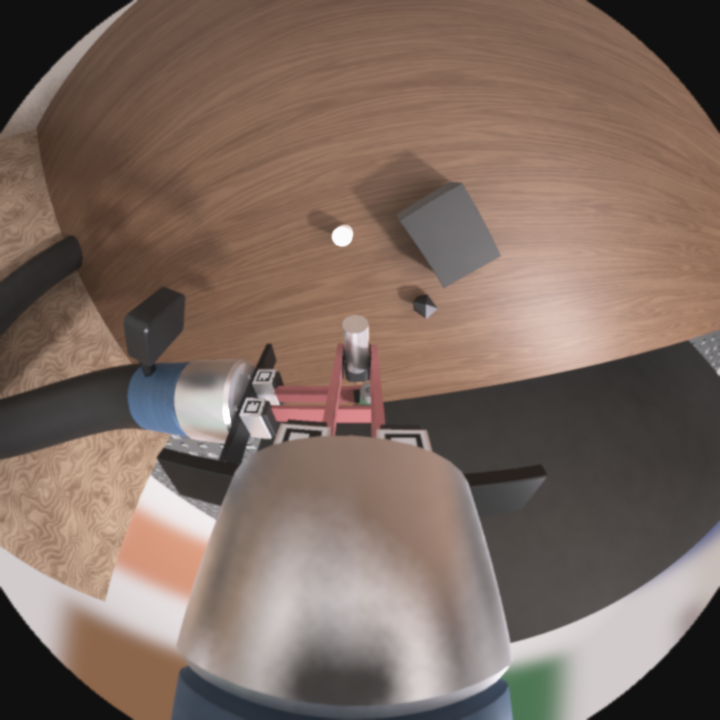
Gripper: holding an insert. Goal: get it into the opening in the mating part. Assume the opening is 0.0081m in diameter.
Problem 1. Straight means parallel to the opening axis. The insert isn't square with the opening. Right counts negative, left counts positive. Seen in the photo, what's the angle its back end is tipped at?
3°
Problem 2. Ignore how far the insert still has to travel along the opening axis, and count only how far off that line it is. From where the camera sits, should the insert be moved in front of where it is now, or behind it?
behind
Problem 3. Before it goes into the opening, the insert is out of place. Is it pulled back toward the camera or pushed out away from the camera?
Pulled back
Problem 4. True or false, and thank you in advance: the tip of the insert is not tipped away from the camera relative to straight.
False
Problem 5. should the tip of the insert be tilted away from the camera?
no
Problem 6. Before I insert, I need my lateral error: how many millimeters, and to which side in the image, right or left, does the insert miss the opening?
9.4 mm, left
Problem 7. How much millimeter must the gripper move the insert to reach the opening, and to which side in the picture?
9.4 mm to the right
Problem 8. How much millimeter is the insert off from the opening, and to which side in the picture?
9.4 mm to the left
